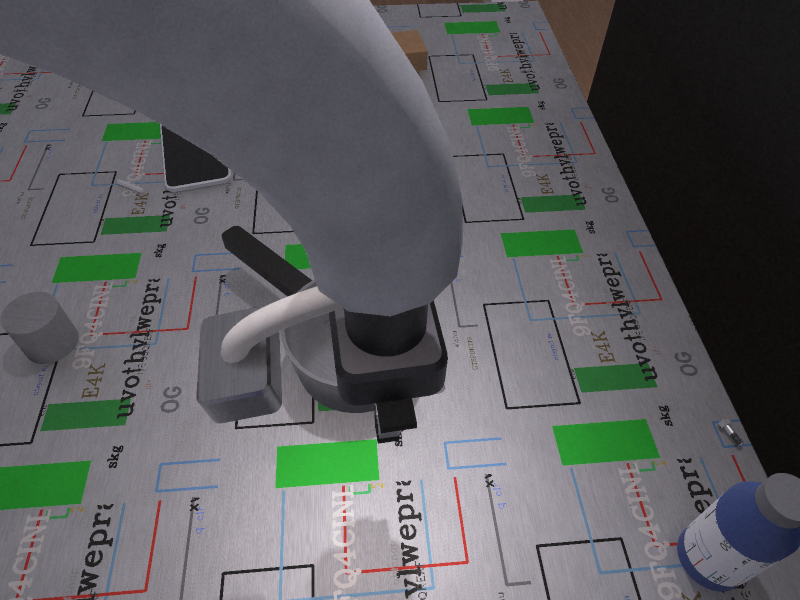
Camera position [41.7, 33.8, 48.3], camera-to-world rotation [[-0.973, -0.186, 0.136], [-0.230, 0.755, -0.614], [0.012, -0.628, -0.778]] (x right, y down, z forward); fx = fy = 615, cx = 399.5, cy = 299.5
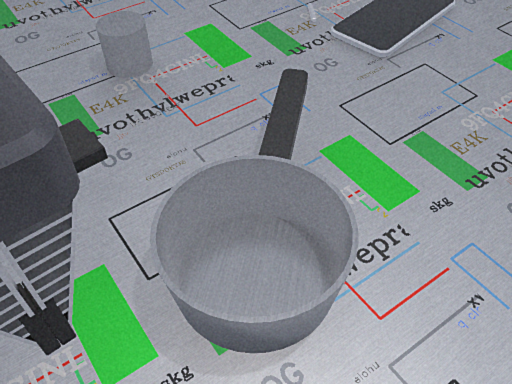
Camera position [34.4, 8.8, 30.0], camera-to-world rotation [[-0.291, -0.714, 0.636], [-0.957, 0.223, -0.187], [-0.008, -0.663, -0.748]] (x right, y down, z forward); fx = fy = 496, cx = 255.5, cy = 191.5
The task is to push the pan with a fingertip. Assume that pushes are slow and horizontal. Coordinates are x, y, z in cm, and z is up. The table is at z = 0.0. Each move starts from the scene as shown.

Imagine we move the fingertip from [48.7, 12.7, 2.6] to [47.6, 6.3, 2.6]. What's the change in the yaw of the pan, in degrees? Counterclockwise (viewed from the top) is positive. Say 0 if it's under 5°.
22

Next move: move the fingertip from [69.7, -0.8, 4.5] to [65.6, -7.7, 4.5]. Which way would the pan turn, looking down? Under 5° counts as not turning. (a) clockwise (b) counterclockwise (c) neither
a

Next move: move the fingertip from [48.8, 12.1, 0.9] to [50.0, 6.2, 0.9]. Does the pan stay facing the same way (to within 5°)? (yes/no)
no

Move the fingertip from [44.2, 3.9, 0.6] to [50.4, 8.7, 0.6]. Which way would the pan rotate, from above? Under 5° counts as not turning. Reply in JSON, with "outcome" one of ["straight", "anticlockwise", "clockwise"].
{"outcome": "clockwise"}

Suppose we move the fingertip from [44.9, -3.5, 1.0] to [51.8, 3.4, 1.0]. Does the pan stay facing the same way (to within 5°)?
No

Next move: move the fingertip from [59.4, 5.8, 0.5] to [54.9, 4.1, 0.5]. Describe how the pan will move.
It slides along with almost no turn.
